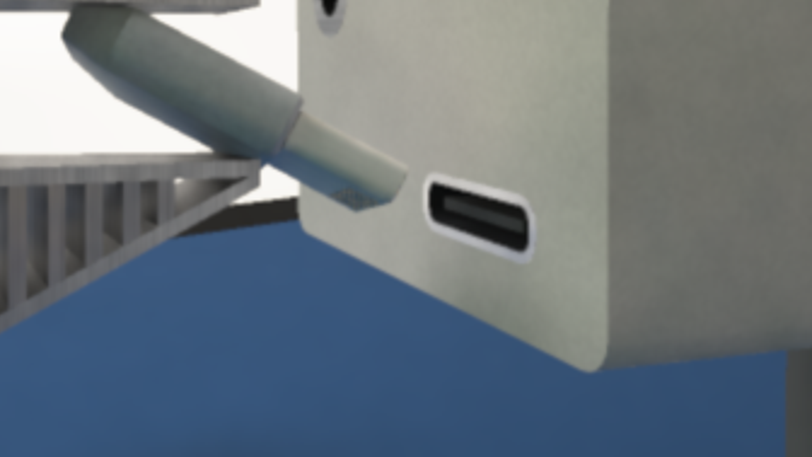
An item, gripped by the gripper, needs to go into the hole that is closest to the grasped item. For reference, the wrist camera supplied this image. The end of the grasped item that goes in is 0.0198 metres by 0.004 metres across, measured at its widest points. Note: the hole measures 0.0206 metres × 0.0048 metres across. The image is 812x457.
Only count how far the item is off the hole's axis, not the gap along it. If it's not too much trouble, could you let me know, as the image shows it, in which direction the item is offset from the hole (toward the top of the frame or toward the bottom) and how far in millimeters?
Toward the top of the frame, 3 mm
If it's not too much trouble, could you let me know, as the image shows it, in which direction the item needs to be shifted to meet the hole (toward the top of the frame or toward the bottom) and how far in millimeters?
Toward the bottom of the frame, 3 mm
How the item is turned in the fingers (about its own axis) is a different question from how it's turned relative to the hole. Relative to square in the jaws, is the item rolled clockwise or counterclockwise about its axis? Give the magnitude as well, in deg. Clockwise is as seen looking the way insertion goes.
11° counterclockwise
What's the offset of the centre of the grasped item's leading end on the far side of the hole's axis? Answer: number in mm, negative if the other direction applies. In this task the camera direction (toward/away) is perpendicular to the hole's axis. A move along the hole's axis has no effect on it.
-4
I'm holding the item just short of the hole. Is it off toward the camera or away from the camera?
It's off toward the camera.
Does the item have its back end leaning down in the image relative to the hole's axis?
no
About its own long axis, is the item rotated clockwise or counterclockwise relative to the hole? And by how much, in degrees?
9° counterclockwise
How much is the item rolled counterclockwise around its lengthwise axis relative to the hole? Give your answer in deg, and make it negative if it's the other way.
+9
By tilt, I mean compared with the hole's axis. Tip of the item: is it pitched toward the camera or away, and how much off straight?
Toward, 15°
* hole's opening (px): (474, 214)
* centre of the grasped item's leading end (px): (381, 192)
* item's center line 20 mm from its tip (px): (208, 101)
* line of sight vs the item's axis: 82°
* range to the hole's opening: 11.6 cm
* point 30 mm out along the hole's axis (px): (208, 232)
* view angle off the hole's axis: 60°
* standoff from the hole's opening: 12 mm
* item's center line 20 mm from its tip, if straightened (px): (193, 203)
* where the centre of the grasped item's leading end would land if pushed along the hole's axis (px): (489, 185)
